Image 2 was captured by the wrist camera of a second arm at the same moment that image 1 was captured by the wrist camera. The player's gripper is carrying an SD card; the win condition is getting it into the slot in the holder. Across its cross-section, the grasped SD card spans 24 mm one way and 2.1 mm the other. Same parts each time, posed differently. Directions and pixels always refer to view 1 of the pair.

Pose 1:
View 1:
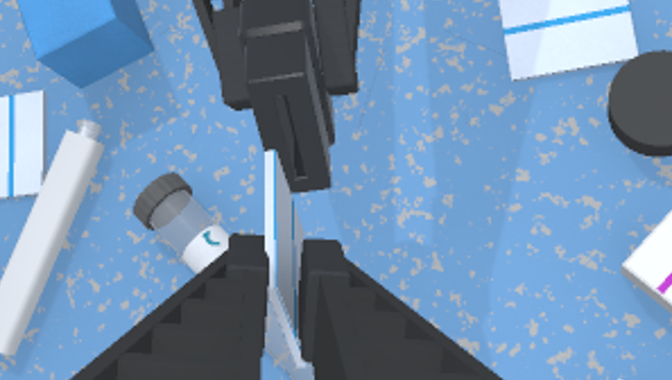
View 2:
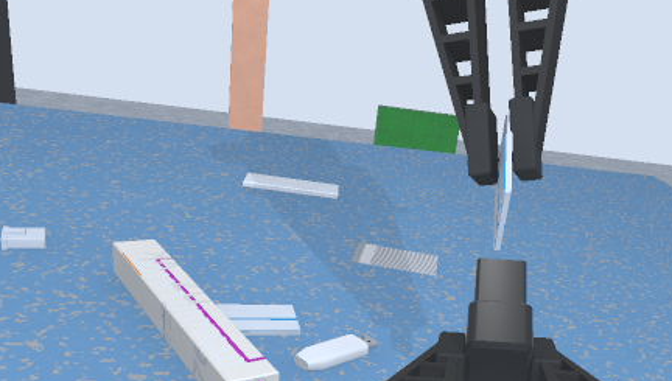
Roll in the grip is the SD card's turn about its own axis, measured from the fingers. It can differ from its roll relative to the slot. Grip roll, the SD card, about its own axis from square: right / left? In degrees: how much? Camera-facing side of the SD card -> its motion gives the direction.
18 degrees left
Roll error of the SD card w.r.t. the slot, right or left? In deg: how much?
3 degrees left
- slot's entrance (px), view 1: [290, 138]
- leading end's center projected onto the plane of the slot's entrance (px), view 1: [283, 115]

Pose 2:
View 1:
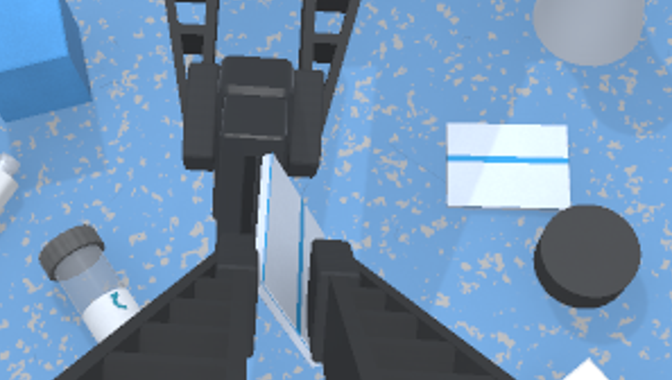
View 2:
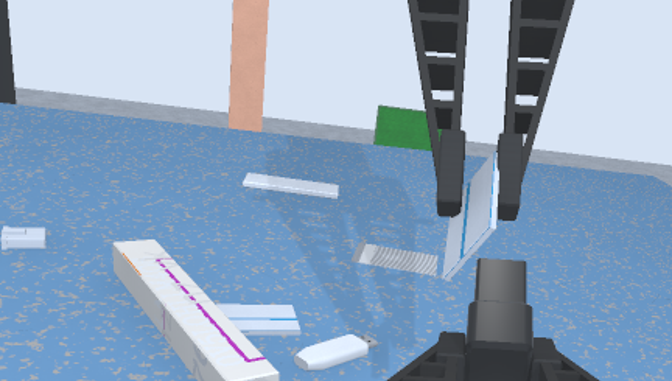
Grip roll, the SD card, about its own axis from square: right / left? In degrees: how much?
29 degrees left
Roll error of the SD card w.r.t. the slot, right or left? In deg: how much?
29 degrees left
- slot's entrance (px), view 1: [248, 204]
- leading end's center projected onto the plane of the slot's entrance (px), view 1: [294, 172]

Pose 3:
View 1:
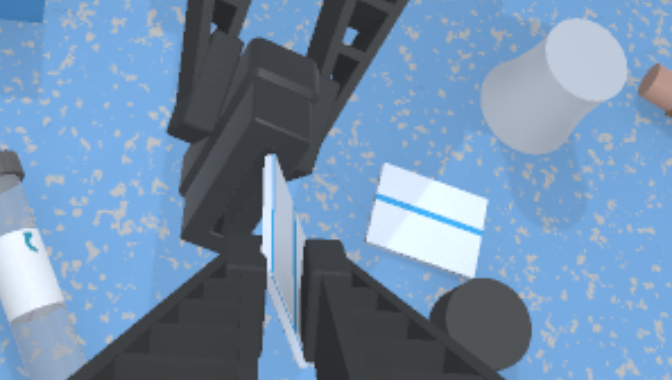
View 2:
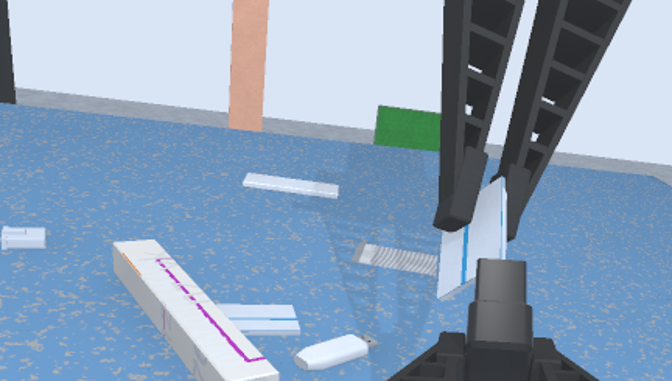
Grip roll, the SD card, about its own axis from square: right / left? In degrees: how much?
20 degrees left
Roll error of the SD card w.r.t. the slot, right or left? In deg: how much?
43 degrees left
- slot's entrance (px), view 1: [243, 193]
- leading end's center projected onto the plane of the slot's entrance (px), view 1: [287, 193]

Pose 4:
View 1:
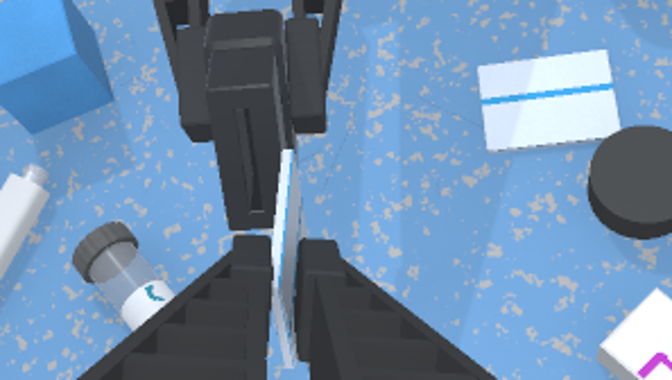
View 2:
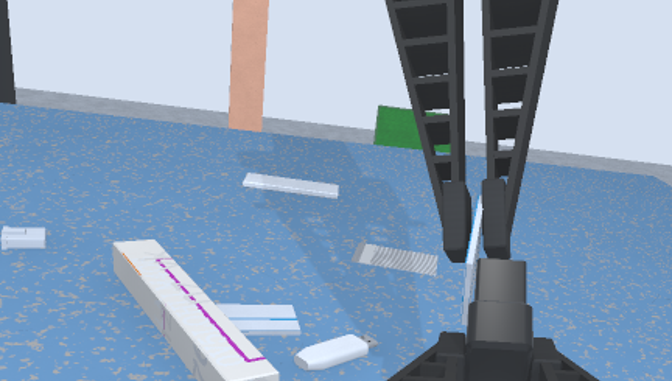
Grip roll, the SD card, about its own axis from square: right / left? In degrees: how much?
11 degrees left
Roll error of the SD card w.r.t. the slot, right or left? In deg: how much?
1 degree left
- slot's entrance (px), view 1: [249, 162]
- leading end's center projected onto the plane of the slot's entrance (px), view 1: [295, 178]

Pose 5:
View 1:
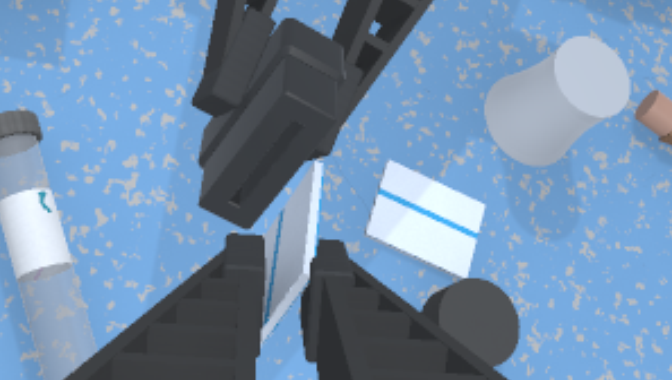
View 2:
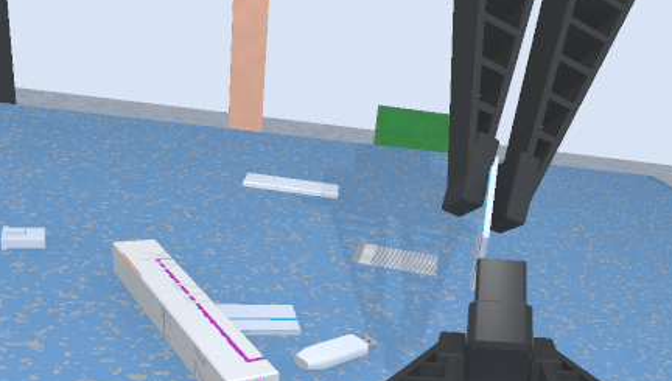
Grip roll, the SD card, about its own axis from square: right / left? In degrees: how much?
23 degrees right
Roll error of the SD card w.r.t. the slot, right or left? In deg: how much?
5 degrees left
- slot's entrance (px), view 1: [265, 165]
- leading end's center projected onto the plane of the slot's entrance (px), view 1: [292, 172]

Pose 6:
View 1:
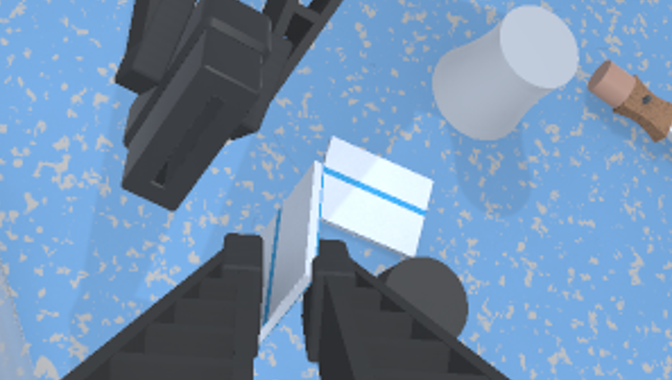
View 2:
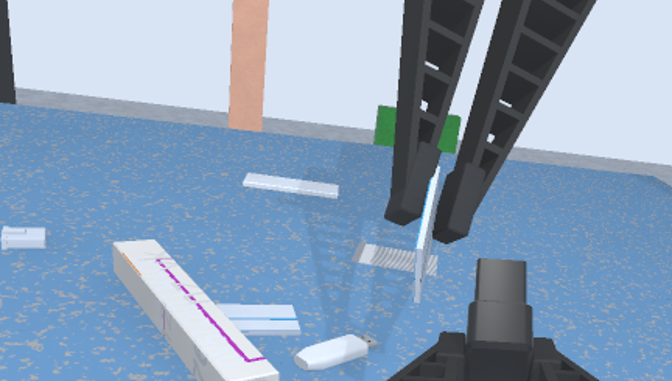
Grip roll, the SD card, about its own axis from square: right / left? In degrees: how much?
25 degrees right
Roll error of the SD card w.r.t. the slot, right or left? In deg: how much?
3 degrees left
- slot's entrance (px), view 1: [187, 143]
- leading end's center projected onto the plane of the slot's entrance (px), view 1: [288, 187]
